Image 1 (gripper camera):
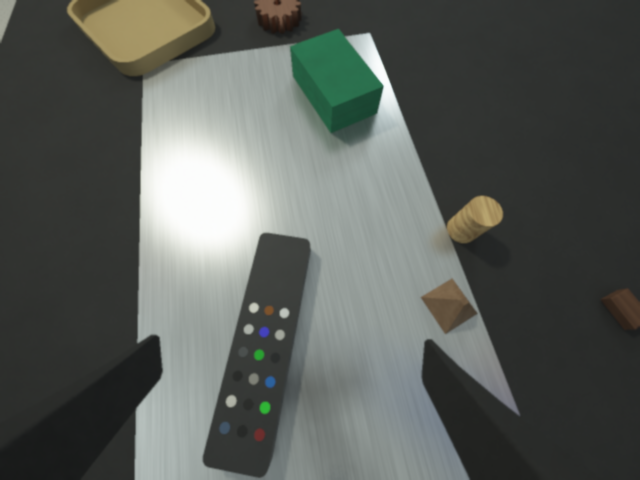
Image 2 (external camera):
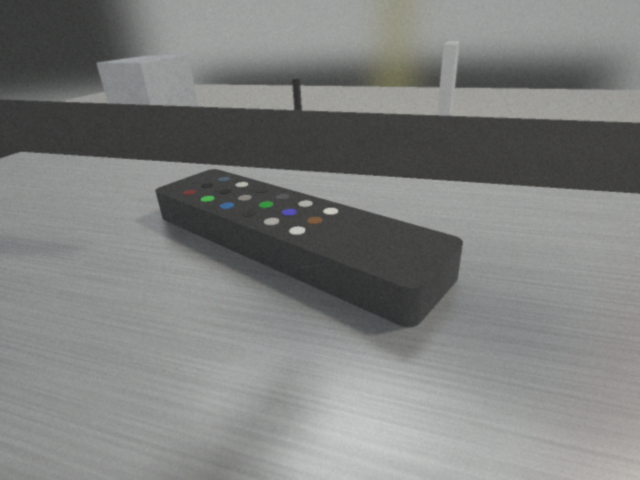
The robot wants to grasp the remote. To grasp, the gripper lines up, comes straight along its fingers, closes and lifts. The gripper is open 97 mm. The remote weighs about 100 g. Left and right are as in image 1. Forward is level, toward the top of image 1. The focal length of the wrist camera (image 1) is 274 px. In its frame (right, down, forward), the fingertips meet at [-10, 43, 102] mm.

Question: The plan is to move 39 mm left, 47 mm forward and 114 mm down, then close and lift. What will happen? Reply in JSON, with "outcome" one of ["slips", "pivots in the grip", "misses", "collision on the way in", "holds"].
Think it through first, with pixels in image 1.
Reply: Open fingertips: [199, 285] and [317, 287]
Their height above the table: 10 mm
Way in: clear.
The fingers overlap it by 14 mm from their tips.
Width at the pads: 44 mm
Once gripped, the pads press on it head-on.
Weight: about 100 g
Center of mass: [265, 337]
The pads can hold that.
Answer: {"outcome": "holds"}

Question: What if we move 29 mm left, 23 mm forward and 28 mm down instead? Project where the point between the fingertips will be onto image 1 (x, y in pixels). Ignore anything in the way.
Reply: [240, 302]

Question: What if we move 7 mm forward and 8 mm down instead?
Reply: [293, 335]
